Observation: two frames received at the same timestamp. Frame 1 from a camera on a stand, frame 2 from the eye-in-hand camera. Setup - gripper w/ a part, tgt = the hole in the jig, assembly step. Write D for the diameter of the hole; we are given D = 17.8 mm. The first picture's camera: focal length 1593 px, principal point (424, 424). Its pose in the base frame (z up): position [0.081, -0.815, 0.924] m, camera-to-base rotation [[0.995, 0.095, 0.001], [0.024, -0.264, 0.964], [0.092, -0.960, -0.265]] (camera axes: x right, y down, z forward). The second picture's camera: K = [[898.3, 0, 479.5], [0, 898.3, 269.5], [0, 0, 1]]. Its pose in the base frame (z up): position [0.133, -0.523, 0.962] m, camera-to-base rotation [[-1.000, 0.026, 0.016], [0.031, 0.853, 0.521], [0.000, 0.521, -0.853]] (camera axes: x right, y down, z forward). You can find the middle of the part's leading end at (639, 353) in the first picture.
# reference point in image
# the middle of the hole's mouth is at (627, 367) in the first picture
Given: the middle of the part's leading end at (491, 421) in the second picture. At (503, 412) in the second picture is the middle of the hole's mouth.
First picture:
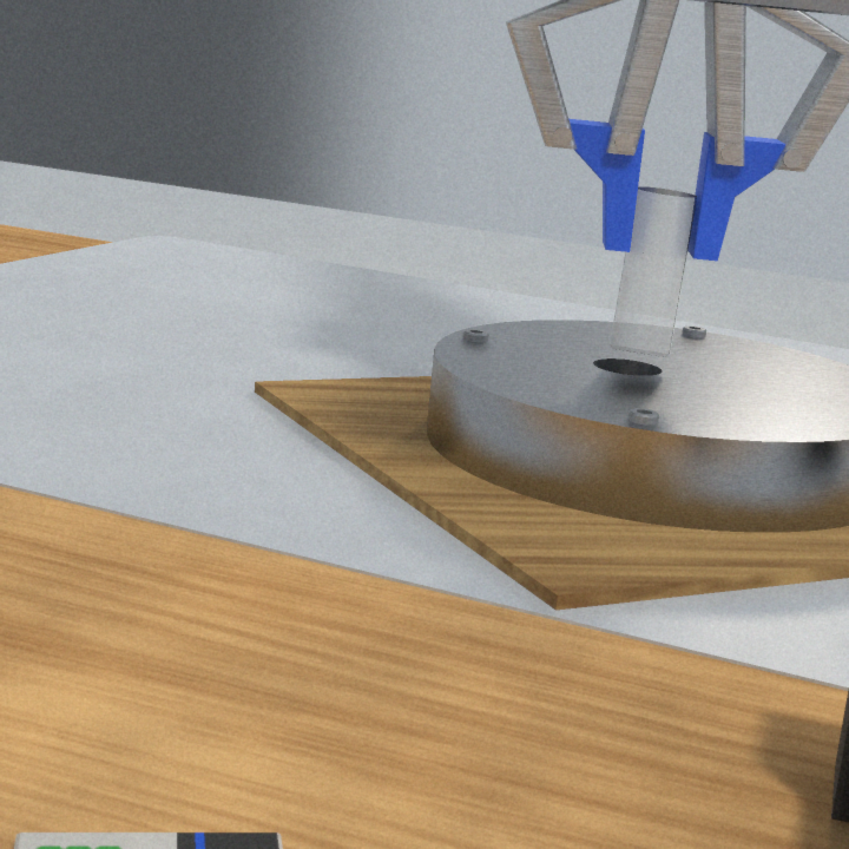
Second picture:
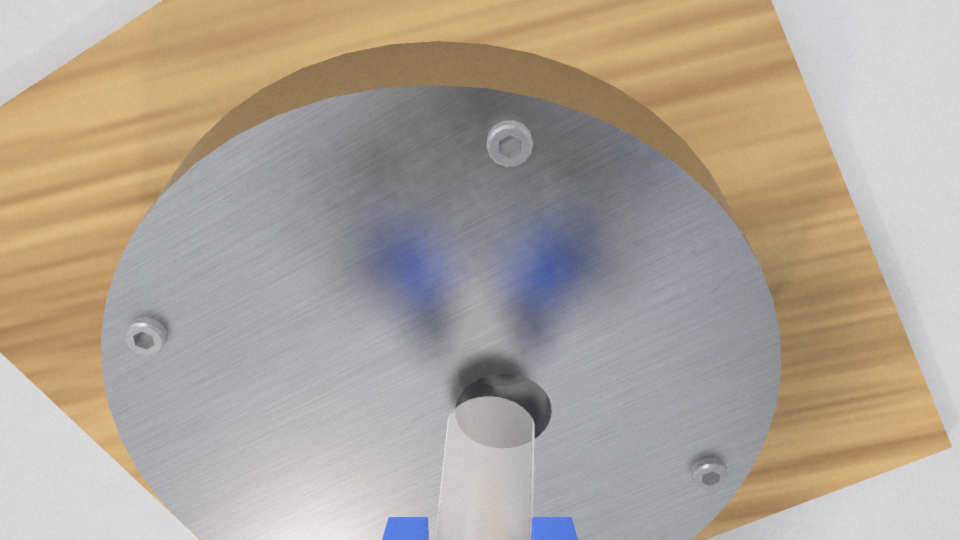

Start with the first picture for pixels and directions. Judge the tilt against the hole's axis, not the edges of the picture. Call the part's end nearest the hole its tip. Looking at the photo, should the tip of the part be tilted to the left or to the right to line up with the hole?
To the right.
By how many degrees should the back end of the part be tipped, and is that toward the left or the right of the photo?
2°, toward the left.
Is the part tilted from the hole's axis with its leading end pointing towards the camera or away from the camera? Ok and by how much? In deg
12° towards
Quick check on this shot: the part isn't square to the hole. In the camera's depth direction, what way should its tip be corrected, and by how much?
Away from the camera, 12°
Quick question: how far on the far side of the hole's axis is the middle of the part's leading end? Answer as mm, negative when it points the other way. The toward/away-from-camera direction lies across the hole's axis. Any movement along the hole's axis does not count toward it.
-1.2
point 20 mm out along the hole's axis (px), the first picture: (637, 290)
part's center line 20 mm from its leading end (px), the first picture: (652, 275)
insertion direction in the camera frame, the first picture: [-0.09, 0.96, 0.26]
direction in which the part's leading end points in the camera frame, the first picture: [-0.16, 0.98, 0.07]
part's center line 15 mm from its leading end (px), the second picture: (486, 493)
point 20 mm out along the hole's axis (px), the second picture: (506, 491)
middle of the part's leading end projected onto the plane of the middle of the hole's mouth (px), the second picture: (490, 406)
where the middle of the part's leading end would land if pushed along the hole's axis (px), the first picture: (636, 369)
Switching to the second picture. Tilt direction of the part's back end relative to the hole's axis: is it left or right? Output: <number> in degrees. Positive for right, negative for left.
-4
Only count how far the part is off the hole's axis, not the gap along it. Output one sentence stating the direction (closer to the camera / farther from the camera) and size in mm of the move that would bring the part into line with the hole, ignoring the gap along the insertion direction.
Move it 1.5 mm farther from the camera.
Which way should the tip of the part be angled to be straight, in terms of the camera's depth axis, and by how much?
Away from the camera, 11°
